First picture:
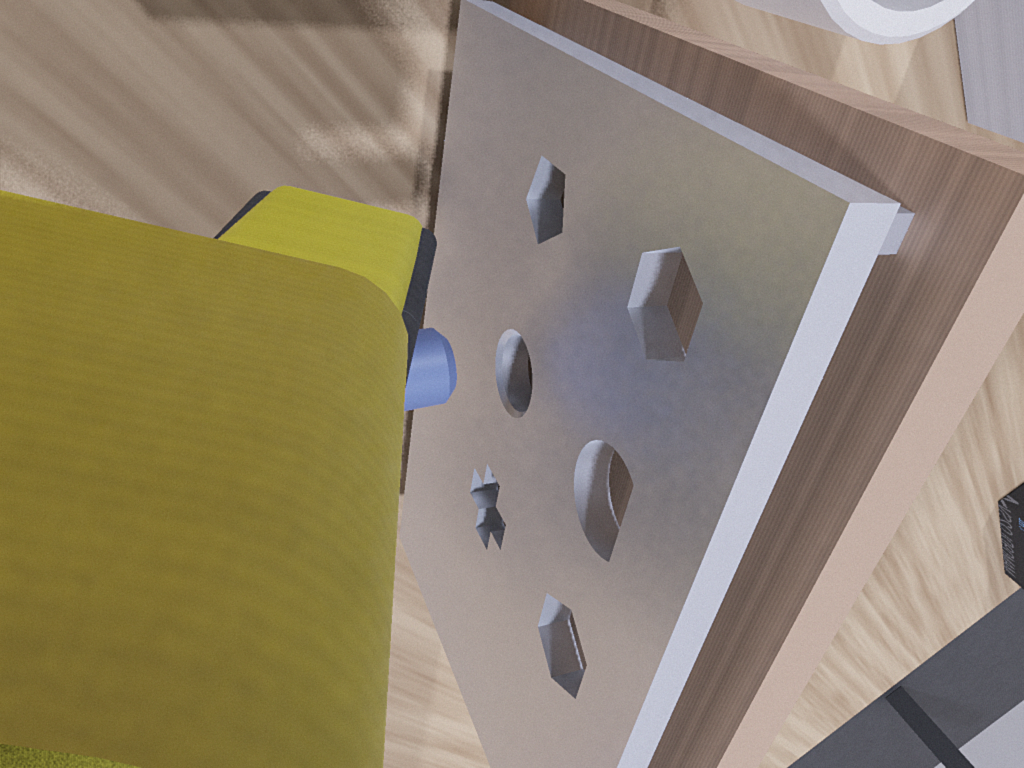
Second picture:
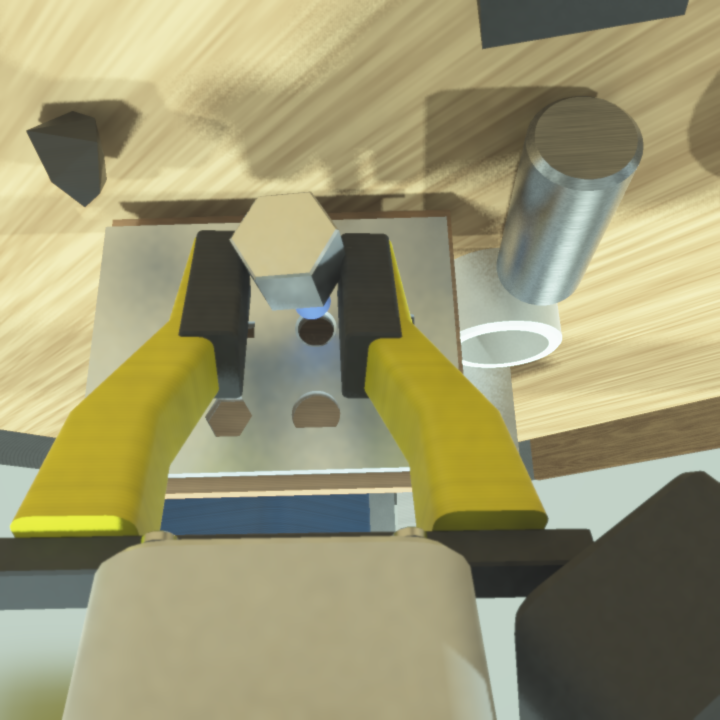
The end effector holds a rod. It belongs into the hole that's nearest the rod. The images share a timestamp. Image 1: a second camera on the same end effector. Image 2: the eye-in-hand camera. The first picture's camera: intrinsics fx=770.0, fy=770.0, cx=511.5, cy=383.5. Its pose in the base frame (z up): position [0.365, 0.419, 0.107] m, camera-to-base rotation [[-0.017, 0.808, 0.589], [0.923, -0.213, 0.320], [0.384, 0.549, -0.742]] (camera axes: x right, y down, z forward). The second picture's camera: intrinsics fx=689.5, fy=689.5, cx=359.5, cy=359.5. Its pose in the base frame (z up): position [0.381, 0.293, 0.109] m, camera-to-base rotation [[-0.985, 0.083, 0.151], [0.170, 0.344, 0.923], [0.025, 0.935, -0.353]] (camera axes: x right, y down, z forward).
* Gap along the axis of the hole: 6.9 mm
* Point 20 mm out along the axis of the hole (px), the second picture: (309, 292)
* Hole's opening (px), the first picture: (512, 373)

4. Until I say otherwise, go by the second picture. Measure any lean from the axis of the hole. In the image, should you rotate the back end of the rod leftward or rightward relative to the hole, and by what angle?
Rightward, 5.9°

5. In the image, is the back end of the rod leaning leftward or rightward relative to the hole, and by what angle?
Leftward, 5.9°

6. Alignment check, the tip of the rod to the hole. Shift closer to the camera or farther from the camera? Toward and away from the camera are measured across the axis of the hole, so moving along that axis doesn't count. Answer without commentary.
Closer
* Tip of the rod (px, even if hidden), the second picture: (313, 304)
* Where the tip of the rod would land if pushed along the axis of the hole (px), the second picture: (315, 316)
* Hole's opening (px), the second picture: (315, 327)
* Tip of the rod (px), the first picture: (447, 363)
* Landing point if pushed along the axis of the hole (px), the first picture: (502, 359)
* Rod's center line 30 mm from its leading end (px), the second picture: (286, 241)

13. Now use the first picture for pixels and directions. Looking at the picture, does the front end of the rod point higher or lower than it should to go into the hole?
higher

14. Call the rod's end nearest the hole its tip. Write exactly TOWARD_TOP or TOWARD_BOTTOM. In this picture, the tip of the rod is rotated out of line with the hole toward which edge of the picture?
TOWARD_TOP
